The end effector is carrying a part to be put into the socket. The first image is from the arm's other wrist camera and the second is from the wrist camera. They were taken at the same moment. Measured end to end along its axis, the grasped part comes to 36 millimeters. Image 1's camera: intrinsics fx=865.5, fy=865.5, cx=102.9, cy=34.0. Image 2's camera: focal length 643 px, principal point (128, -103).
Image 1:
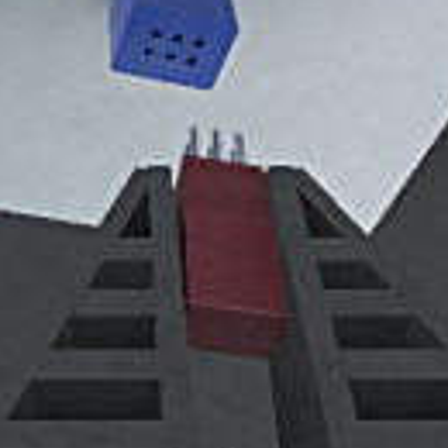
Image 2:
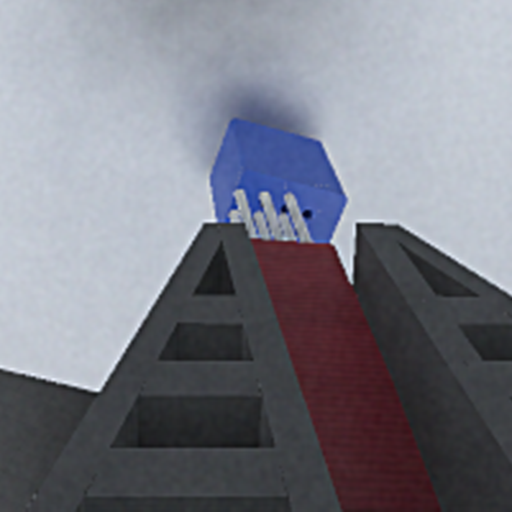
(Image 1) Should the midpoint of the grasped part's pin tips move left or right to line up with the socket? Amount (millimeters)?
Left, 3.7 mm
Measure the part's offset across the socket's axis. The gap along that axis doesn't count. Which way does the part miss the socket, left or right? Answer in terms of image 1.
right
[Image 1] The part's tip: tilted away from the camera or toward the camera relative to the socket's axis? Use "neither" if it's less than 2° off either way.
Away
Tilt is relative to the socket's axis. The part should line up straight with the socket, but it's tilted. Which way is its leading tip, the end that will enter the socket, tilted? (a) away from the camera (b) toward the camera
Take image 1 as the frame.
a
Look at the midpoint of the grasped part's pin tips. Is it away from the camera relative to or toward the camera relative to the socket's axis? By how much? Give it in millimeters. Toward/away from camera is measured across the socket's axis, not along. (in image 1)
Away, 11.1 mm
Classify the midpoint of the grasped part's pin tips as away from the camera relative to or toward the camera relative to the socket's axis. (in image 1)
Away
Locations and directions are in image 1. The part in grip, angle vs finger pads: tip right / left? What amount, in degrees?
Right, 3°
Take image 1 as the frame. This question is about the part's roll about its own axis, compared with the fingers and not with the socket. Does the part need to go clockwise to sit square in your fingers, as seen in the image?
No
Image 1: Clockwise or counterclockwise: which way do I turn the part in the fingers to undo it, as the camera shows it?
counterclockwise
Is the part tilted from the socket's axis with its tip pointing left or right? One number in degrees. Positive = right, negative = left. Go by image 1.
3
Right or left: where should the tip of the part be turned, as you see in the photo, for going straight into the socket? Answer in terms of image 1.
left
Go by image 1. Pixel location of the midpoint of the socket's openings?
(174, 48)
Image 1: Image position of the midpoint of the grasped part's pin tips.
(213, 141)
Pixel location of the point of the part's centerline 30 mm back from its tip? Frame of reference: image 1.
(226, 292)
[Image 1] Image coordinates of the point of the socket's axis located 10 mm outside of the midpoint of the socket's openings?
(179, 91)
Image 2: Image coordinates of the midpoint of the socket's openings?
(282, 218)
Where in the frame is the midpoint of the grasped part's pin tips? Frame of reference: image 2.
(261, 205)
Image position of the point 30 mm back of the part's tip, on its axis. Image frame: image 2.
(344, 460)
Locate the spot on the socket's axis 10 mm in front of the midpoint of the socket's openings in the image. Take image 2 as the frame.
(298, 270)
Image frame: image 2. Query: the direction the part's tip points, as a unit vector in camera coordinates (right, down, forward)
[-0.06, -0.34, 0.94]
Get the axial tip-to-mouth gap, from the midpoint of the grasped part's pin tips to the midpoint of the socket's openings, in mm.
9.8 mm
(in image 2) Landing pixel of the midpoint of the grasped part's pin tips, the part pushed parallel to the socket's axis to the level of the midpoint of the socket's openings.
(249, 160)
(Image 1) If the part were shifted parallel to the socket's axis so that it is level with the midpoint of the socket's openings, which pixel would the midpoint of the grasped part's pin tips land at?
(206, 98)
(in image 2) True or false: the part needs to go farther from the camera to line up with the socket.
True
